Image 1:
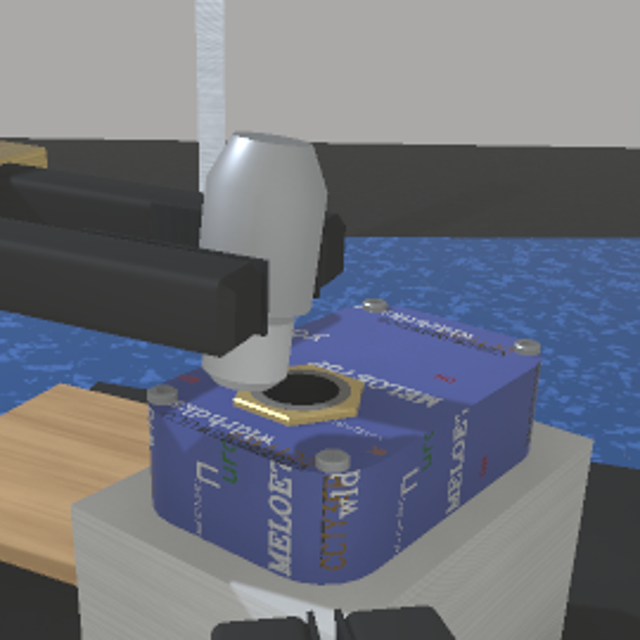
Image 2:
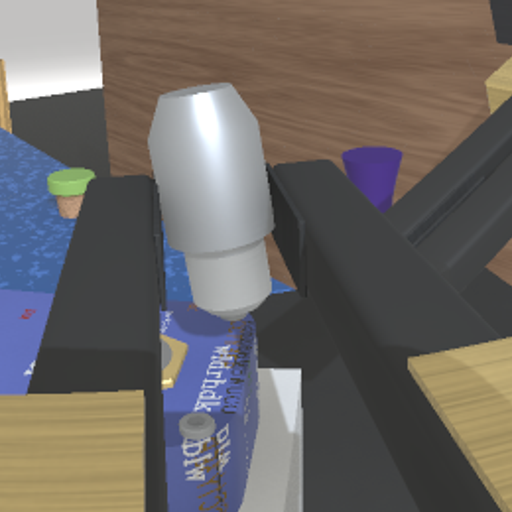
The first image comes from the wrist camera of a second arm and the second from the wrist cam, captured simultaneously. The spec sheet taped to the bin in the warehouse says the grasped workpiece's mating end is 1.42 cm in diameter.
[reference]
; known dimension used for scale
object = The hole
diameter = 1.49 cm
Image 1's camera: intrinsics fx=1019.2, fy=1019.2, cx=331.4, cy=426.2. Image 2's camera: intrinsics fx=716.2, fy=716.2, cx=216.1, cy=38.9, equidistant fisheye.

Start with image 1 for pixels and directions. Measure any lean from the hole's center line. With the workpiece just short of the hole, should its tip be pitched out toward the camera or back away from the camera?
Back away from the camera
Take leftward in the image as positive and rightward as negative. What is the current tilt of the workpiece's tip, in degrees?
6.7°
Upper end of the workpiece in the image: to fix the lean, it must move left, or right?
left
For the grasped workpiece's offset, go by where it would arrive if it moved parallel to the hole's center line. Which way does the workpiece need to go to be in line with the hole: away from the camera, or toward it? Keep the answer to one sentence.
It needs to go away from the camera.
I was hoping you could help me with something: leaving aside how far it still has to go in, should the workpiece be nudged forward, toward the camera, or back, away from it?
back
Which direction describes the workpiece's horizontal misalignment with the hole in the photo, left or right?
Left
